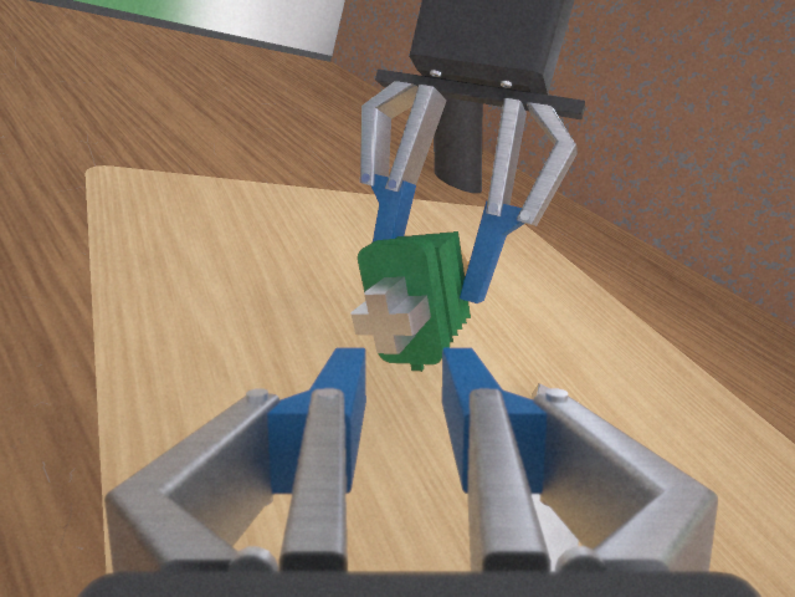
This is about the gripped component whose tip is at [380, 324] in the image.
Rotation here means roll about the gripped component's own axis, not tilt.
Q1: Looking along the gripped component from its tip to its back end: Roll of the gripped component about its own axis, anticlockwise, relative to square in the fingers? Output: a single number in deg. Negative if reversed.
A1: 19
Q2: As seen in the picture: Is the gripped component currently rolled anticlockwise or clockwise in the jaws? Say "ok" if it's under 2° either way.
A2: anticlockwise
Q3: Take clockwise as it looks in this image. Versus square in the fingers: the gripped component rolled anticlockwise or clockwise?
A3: anticlockwise
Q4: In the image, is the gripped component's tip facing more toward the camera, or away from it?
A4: toward
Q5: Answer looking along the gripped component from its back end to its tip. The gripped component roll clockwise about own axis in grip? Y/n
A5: yes
